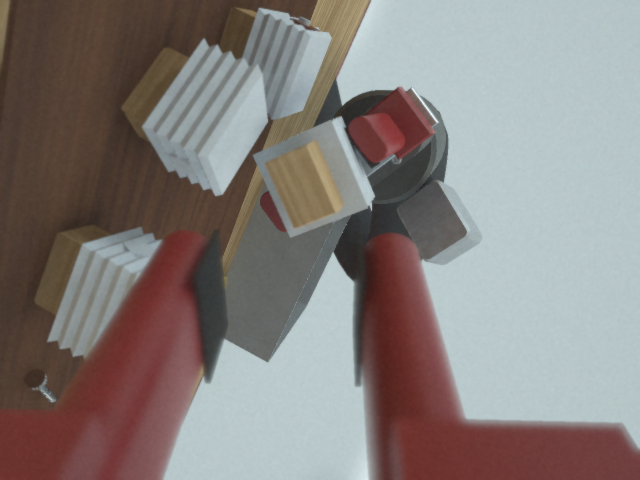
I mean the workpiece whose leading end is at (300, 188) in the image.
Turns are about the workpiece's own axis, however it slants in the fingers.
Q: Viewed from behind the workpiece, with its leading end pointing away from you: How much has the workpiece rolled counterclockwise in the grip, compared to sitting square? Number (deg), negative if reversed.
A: 15.3
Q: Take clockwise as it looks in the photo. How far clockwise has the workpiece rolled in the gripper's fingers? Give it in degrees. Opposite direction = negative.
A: 15.3
